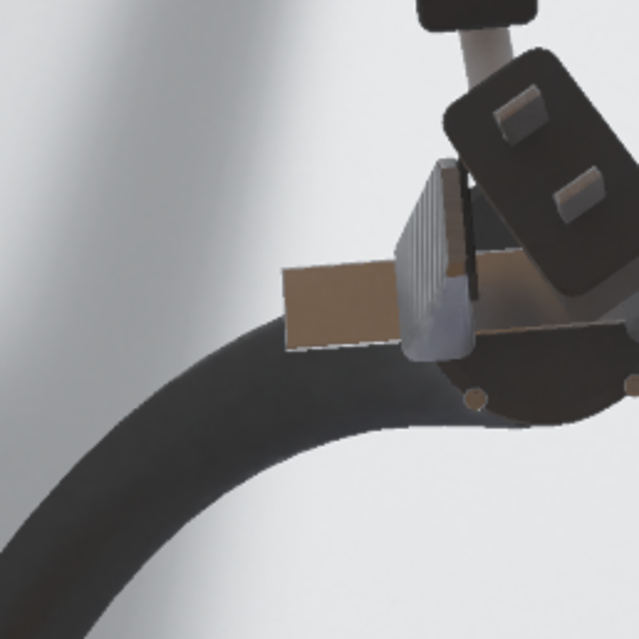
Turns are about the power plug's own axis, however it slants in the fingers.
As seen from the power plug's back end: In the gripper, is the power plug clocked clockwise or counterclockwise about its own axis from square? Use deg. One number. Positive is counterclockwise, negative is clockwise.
-30
